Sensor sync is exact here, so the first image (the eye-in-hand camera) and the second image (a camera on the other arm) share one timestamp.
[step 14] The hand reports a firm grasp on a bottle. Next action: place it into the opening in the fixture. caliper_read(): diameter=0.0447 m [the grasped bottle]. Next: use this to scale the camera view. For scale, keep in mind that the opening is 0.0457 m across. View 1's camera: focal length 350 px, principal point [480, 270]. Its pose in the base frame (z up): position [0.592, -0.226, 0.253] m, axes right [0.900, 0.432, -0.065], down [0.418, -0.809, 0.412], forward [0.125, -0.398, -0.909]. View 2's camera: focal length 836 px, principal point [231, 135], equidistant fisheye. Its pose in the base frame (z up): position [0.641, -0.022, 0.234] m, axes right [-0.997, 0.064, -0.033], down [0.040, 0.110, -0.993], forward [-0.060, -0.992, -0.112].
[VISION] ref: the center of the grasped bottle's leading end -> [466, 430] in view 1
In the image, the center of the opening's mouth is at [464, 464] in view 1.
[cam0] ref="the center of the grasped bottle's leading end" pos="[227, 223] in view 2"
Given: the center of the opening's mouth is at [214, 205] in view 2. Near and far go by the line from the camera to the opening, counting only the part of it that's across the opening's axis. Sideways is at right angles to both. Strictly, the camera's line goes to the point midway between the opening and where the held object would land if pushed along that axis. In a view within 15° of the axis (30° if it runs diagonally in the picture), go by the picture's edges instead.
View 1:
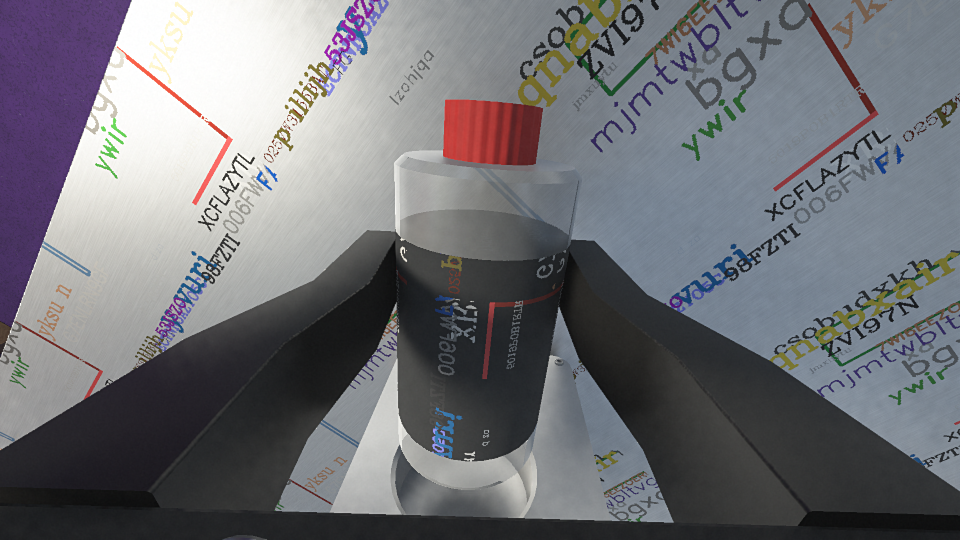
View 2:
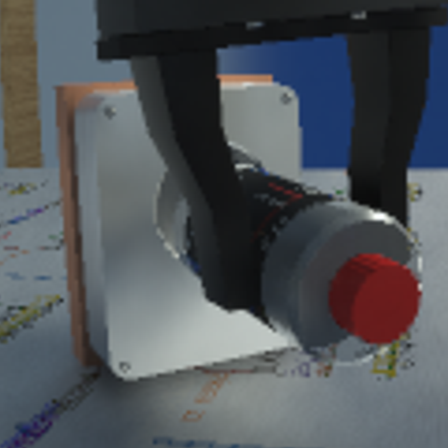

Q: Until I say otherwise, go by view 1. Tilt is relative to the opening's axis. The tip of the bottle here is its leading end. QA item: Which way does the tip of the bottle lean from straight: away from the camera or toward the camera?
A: The tip leans 2.1° toward the camera.

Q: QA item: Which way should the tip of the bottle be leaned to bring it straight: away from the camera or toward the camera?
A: The tip should be leaned 2.1° away from the camera.

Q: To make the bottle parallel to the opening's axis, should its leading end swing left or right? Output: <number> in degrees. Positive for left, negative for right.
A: -1.5

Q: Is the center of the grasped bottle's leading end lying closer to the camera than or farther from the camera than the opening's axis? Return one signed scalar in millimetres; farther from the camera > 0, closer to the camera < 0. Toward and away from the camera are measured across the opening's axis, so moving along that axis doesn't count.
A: 5
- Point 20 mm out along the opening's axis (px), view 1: [466, 421]
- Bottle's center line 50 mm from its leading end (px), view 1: [477, 298]
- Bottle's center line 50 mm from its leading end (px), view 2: [295, 258]
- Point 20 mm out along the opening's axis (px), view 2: [239, 214]
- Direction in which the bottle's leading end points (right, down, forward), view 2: [-0.42, -0.13, 0.90]
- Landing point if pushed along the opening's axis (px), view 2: [215, 218]
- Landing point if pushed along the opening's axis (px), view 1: [465, 451]

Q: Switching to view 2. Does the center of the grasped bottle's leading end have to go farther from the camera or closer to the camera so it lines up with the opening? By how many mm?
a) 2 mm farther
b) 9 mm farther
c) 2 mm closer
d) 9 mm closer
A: c
